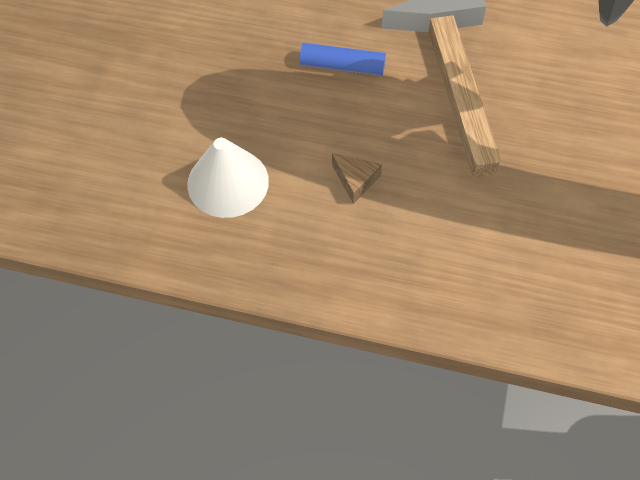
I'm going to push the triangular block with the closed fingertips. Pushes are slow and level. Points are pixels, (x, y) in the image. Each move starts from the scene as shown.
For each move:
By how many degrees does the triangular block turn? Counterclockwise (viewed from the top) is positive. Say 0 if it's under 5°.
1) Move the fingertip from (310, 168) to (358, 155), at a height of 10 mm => -59
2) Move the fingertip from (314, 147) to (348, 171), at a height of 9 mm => 0
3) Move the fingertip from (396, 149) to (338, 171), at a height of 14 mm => 27
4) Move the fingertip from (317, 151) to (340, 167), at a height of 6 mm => 0
